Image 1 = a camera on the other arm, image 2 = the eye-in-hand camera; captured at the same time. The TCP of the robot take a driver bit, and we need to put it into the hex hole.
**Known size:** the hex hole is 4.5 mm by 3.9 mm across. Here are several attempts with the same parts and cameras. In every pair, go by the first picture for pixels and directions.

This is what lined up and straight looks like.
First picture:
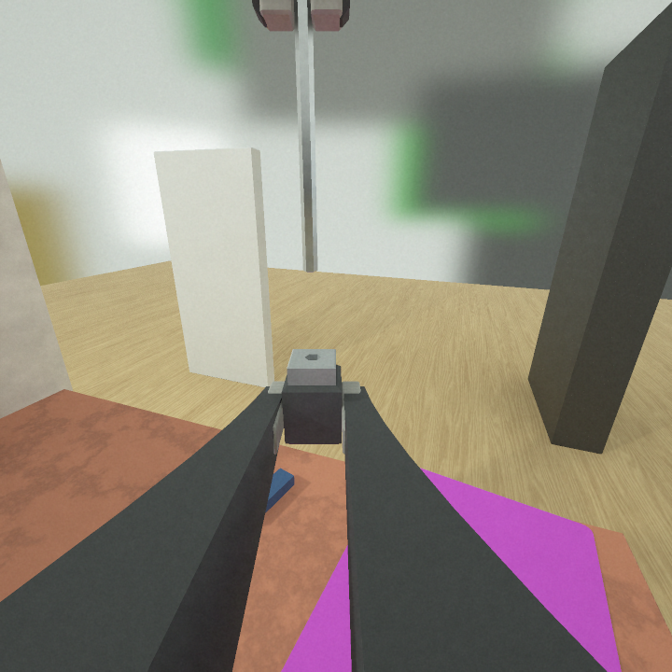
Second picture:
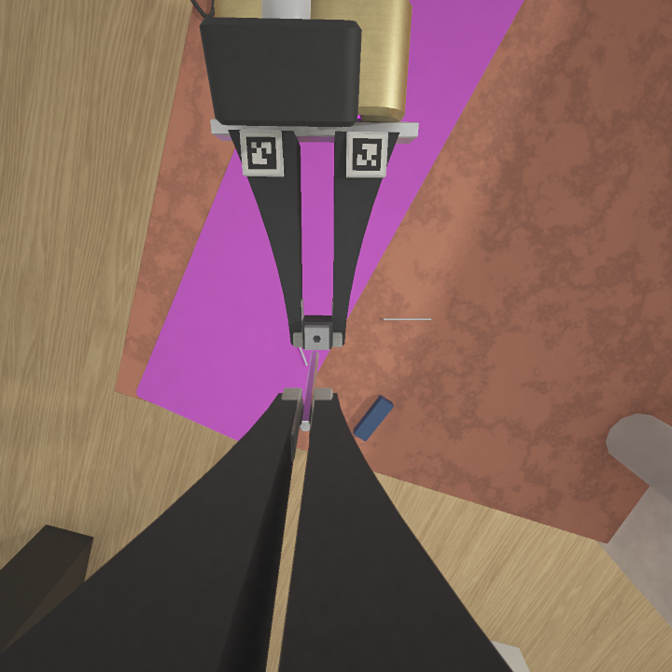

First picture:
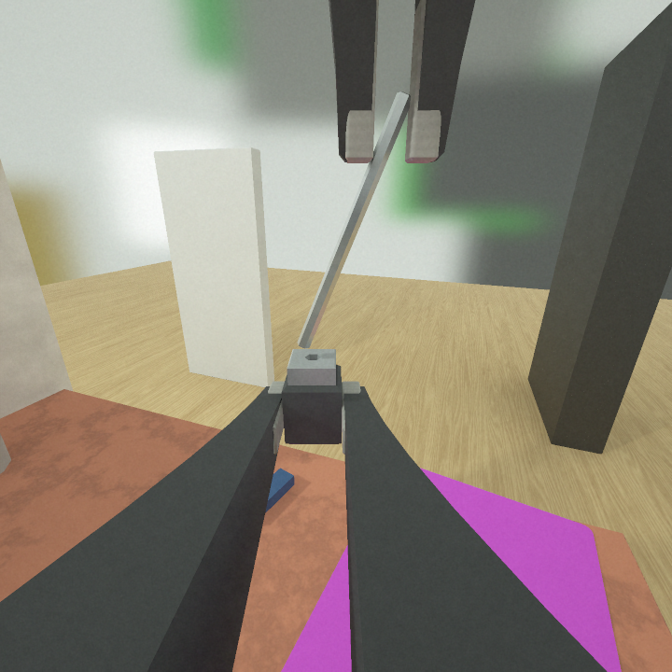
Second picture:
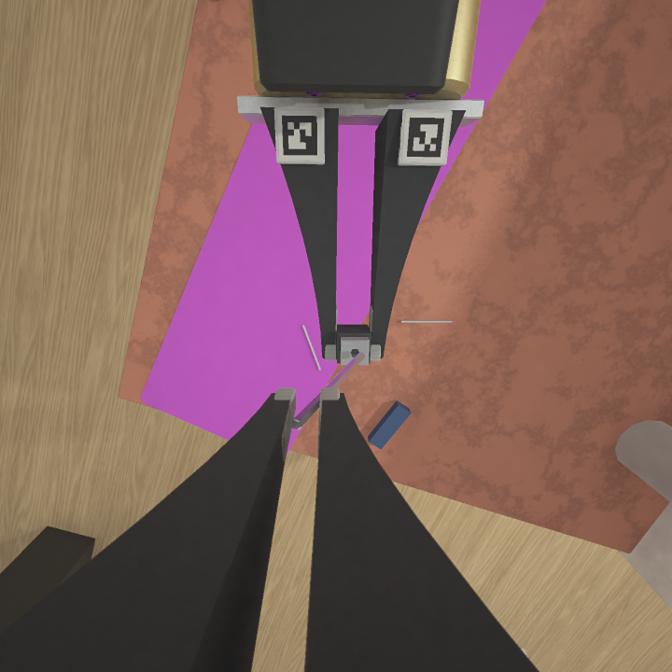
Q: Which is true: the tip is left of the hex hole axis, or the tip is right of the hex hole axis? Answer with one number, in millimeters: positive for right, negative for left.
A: -3
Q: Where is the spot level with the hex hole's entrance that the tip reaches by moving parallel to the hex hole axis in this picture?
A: (303, 357)

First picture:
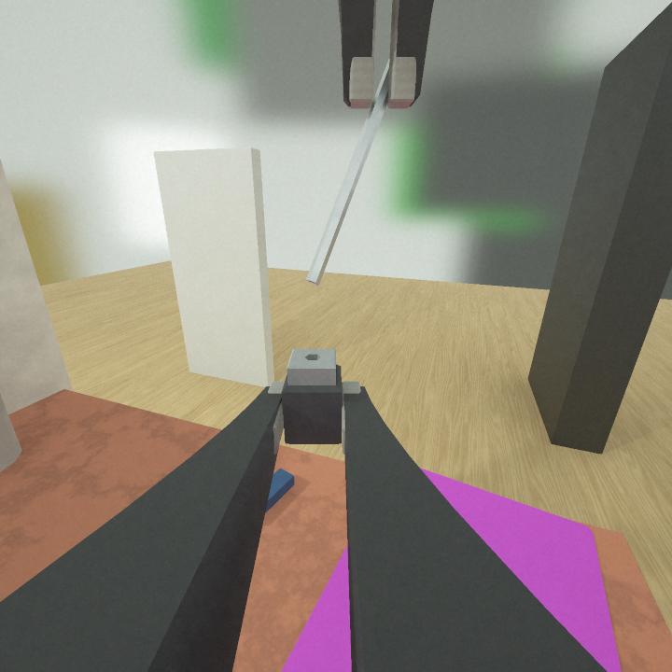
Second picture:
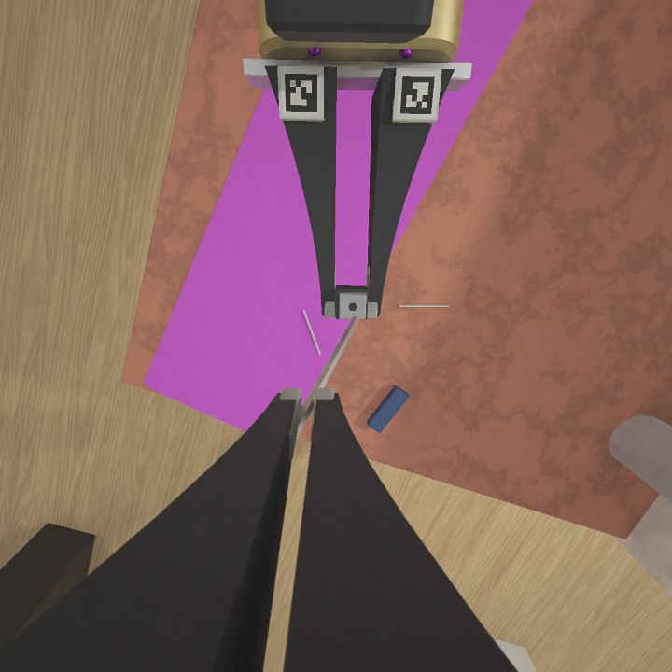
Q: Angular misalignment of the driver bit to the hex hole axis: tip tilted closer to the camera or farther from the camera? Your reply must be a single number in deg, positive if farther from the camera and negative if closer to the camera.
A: -21
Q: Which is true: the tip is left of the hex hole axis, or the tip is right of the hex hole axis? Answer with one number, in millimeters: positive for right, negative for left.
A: 0
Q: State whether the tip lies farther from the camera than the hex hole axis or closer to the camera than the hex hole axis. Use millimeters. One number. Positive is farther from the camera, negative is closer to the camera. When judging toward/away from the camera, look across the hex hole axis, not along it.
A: 1
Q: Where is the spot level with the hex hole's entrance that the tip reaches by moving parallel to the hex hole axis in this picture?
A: (314, 355)
